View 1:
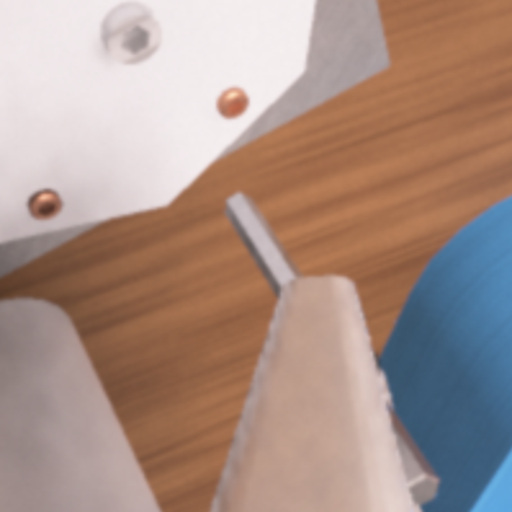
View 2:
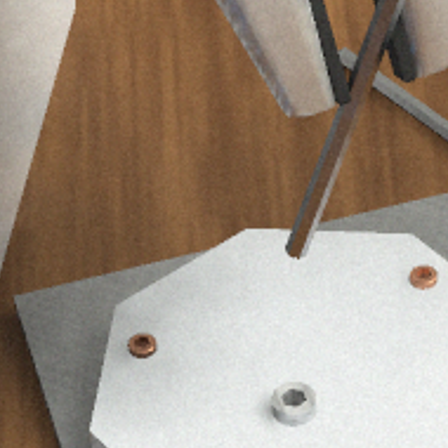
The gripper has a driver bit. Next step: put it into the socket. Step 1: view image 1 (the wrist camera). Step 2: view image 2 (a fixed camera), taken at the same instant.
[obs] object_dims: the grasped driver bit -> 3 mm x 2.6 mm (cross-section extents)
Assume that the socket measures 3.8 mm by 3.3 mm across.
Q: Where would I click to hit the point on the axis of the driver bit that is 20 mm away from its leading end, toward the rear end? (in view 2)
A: (340, 134)
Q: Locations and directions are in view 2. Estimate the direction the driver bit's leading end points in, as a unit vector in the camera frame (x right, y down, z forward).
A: [-0.29, 0.72, 0.63]
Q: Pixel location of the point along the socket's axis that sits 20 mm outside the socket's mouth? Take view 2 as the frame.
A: (287, 298)
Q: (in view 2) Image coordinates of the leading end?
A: (294, 253)
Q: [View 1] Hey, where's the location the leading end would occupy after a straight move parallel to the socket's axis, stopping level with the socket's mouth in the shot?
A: (134, 30)
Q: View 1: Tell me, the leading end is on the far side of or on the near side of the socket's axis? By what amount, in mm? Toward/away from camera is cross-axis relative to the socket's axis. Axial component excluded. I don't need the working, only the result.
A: 1 mm to the near side
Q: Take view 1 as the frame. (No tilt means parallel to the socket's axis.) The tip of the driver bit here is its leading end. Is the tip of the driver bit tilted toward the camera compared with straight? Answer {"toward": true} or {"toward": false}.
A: {"toward": false}
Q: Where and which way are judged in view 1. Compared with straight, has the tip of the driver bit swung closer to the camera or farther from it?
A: farther
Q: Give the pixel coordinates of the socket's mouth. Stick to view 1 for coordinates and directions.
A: (135, 40)
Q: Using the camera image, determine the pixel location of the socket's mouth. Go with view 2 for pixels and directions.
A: (293, 397)
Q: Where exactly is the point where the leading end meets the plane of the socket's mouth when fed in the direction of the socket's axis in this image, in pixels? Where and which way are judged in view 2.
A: (302, 397)
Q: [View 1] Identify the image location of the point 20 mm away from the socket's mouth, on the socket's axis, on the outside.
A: (205, 159)
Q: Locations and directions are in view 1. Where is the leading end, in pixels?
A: (237, 205)
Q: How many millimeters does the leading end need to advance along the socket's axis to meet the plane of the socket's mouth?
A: 28 mm
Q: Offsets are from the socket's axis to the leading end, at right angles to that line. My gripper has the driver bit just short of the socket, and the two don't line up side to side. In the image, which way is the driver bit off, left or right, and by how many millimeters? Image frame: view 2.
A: Right, 1 mm
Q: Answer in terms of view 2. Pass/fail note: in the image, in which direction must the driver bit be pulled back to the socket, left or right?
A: Left
